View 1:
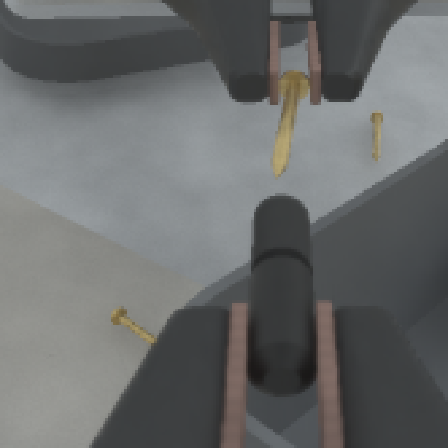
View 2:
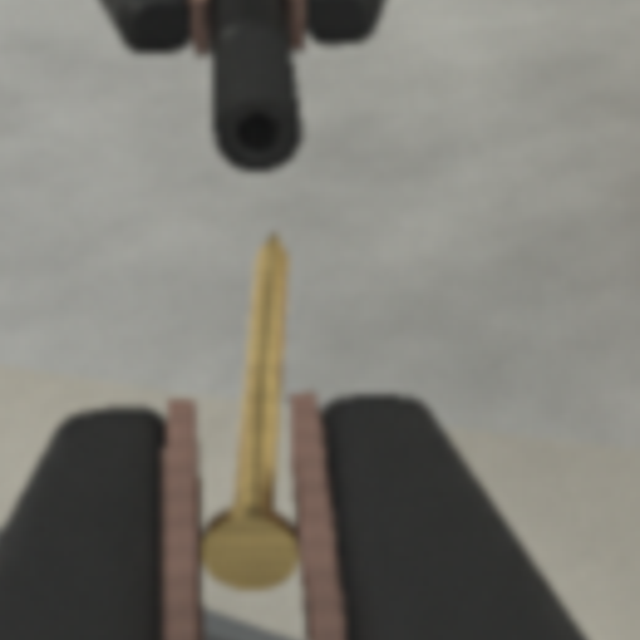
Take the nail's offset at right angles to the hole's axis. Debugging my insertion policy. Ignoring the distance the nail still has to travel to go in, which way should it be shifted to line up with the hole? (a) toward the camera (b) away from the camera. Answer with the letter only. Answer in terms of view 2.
a
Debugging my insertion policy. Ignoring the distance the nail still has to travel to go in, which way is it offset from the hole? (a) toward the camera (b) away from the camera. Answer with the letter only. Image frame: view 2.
b
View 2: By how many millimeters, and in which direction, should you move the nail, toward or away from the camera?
1 mm toward the camera
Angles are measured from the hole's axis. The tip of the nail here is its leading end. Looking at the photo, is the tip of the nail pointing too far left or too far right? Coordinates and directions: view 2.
It's pointing too far right.
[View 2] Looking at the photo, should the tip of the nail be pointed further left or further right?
It should be pointed further left.
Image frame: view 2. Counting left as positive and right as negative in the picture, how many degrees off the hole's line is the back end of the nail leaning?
5°
